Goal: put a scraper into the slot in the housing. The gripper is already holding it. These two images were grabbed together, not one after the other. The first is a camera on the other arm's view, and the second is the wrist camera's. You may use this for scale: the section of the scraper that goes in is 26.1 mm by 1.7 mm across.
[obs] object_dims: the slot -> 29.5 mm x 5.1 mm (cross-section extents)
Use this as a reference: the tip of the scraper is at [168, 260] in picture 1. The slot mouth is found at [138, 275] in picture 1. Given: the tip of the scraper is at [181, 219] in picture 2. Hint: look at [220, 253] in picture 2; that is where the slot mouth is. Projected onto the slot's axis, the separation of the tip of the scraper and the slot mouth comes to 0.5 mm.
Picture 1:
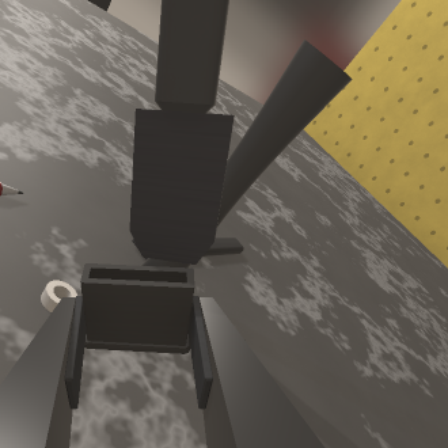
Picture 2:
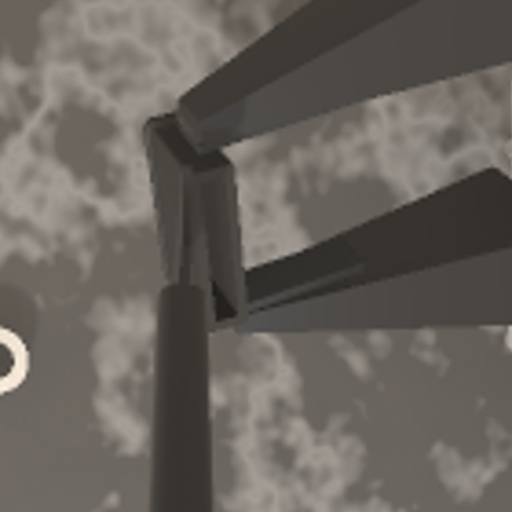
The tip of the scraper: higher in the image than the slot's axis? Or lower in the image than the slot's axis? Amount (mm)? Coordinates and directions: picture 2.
Higher, 8 mm
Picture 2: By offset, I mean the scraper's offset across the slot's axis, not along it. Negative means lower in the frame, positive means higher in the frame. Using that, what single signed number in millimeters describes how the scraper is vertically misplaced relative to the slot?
+8 mm
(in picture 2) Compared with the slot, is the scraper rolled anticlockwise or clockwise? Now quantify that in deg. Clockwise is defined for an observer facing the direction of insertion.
Clockwise, 12.5°
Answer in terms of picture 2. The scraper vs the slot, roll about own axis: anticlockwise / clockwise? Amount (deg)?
Clockwise, 12.5°
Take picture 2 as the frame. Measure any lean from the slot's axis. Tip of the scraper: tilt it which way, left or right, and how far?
16.7° to the left
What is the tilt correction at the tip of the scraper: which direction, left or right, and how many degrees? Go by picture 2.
Left, 16.7°
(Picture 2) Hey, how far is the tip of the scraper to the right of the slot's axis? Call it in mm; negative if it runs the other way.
-8
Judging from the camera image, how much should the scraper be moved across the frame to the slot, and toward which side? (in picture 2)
8 mm toward the right
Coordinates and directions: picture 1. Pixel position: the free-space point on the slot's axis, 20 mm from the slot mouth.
[139, 215]
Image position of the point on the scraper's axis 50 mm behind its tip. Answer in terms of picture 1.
[188, 72]
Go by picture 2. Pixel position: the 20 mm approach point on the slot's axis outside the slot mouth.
[252, 297]
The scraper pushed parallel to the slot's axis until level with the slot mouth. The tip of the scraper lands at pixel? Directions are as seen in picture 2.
[180, 218]
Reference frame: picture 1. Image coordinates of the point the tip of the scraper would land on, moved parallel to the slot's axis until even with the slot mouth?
[168, 262]
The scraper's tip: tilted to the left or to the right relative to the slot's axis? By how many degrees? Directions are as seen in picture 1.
Left, 1.8°
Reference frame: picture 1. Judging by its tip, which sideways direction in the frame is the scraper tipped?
Left
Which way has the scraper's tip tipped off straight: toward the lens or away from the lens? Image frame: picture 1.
Toward the lens, by 16.6°.
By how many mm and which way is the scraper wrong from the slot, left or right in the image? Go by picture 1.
9 mm right
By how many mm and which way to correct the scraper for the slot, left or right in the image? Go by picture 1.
9 mm left
